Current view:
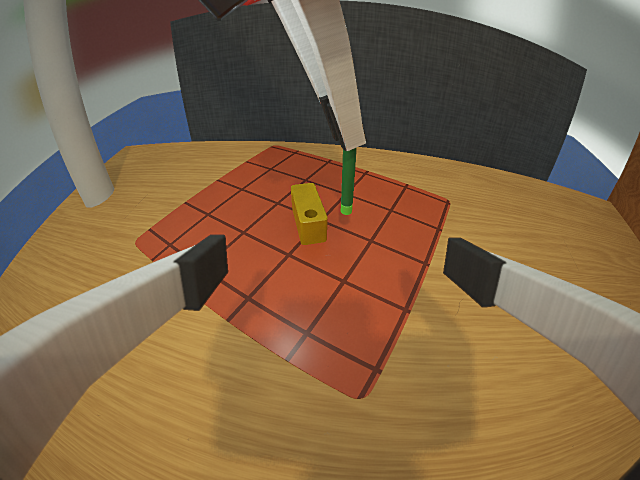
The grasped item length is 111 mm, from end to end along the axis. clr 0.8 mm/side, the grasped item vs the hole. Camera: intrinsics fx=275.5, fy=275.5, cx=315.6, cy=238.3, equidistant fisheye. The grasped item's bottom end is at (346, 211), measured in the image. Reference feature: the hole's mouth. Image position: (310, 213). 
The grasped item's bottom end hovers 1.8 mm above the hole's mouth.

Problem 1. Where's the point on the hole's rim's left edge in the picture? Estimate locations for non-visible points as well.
(304, 213)

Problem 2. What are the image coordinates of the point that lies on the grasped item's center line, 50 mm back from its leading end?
(348, 167)

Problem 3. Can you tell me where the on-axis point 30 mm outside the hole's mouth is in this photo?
(310, 187)

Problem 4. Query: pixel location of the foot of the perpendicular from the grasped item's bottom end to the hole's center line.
(310, 212)

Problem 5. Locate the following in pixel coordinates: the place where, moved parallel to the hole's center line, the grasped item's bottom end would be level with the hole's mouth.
(346, 213)

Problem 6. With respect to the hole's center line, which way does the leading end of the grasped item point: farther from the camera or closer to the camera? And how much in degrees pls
farther, 2 degrees

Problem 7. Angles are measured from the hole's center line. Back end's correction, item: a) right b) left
a

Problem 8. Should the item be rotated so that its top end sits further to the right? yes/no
yes

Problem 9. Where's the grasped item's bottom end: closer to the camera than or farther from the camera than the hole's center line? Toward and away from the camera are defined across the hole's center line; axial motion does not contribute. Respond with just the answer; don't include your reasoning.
farther
